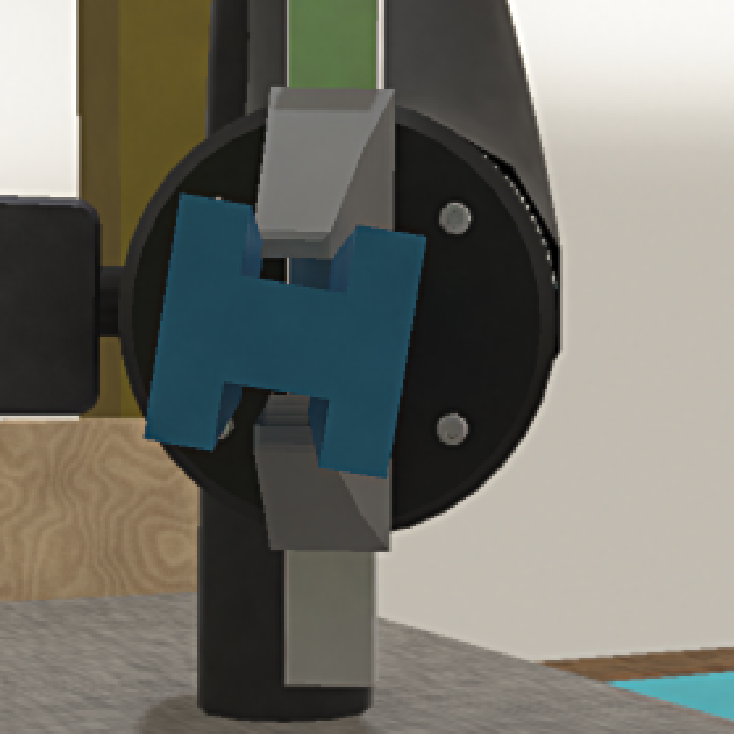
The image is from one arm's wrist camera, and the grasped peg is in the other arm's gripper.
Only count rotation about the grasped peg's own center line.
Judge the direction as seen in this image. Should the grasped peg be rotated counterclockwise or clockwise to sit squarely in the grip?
counterclockwise
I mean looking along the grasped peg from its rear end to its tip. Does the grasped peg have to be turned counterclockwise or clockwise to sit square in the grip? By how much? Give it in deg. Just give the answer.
9 deg clockwise
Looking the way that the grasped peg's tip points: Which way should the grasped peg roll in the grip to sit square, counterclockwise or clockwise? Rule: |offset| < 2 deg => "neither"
clockwise
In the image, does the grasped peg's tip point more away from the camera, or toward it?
toward
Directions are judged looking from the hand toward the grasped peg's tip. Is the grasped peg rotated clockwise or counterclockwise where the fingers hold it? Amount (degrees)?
9 deg counterclockwise
